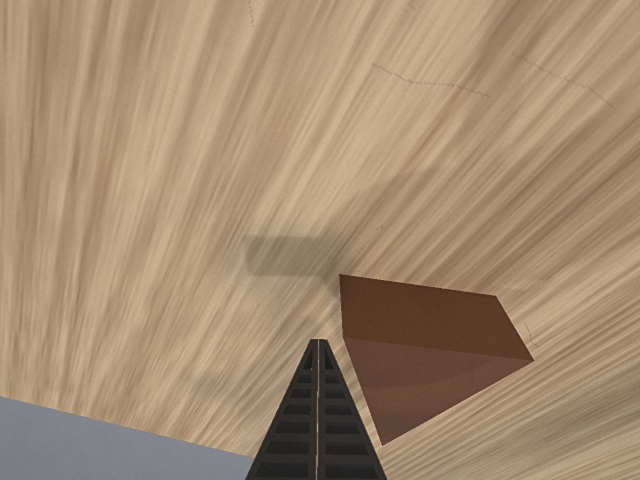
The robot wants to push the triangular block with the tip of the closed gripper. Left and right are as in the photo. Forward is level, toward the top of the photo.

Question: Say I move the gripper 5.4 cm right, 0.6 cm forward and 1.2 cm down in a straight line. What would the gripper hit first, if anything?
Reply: The triangular block
